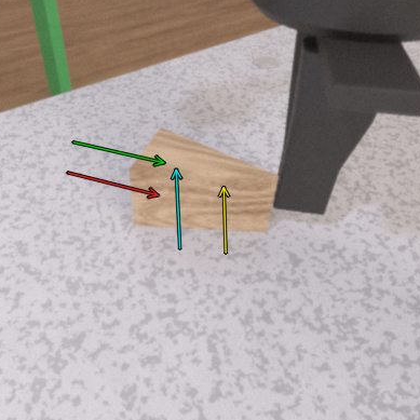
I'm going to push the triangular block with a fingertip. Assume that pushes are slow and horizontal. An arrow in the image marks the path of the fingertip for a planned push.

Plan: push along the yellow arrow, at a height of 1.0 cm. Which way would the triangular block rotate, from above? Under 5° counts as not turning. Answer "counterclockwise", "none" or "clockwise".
counterclockwise
